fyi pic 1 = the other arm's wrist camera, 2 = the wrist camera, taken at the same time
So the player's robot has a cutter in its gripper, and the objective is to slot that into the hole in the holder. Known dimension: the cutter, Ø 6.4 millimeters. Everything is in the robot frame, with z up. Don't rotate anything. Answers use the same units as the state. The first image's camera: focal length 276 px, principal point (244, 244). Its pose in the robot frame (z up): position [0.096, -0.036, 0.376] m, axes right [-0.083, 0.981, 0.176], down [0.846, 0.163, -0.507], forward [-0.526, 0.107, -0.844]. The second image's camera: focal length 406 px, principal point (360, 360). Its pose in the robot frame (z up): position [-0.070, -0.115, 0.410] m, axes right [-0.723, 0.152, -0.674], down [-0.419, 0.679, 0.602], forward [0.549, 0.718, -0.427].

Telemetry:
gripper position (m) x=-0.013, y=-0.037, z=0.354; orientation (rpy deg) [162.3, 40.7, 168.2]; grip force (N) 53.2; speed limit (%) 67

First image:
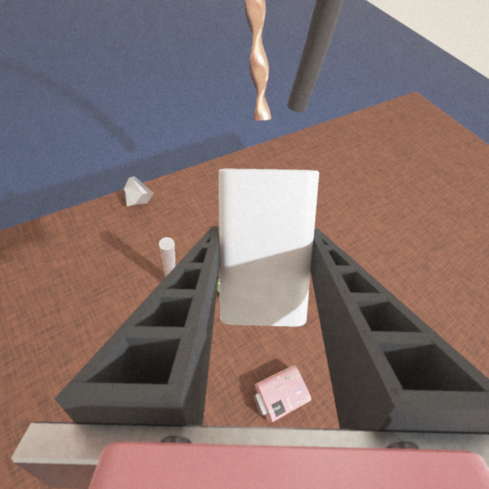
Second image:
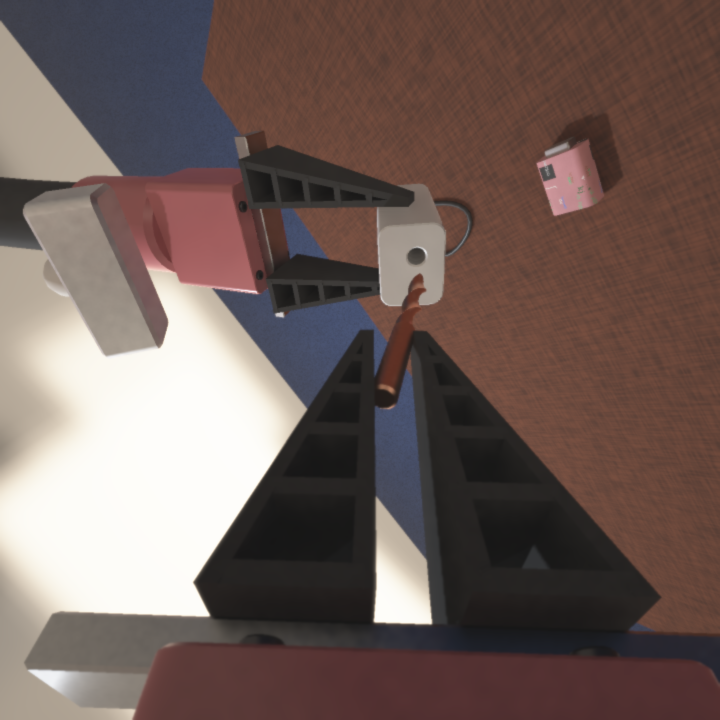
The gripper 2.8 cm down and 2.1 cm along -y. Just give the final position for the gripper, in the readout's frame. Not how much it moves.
x=-0.013, y=-0.058, z=0.326
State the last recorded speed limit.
67%
